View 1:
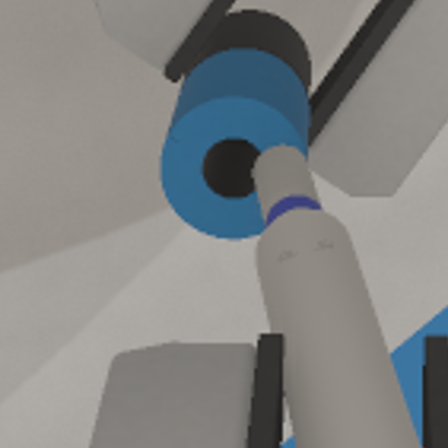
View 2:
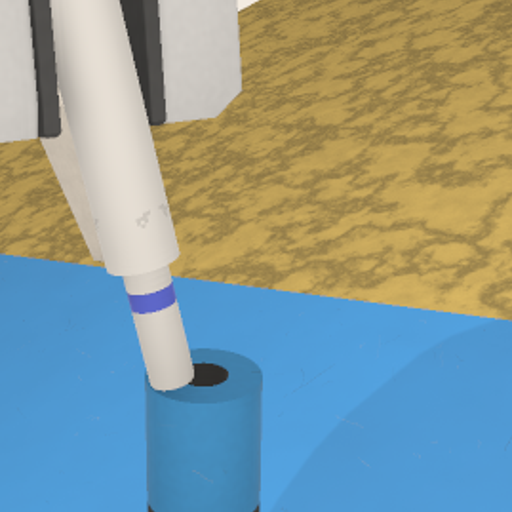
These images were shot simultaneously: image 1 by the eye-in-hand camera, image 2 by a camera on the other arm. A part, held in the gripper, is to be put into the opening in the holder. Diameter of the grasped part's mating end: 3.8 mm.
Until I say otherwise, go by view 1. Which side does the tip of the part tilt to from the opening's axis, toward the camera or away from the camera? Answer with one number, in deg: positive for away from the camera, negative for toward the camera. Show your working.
Tip at [280, 169]
20 mm back along its center line: [328, 341]
If it were straight, that would be at [269, 297]
The difference has a component of 41.6 px away from the camera
At about 17.2 px/mm, that's 41.6 / 17.2 = 2.4 mm
Its rear end leans asin(2.4 / 20) = 7° that way, so its tip points toward the camera
So: -7
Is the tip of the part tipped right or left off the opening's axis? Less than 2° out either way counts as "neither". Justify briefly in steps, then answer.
Tip at [280, 169]
20 mm back along its center line: [328, 341]
If it were straight, that would be at [269, 297]
The difference has a component of 64.2 px right
At about 17.89 px/mm, that's 64.2 / 17.89 = 3.6 mm
Its rear end leans asin(3.6 / 20) = 10° that way, so its tip points left
So: Left
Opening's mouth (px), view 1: [233, 168]
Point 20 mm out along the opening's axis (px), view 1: [212, 295]
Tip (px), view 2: [172, 379]
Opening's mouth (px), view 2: [203, 374]
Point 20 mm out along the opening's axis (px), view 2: [203, 146]
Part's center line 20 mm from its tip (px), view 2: [115, 151]
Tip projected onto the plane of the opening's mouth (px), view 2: [172, 385]
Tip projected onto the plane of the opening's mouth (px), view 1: [280, 166]
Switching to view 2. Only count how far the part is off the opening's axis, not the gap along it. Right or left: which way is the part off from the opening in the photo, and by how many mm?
Left, 2.6 mm
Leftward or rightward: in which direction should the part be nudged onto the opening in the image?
Rightward
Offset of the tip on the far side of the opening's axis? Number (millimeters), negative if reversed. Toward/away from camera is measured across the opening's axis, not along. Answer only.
-1.8
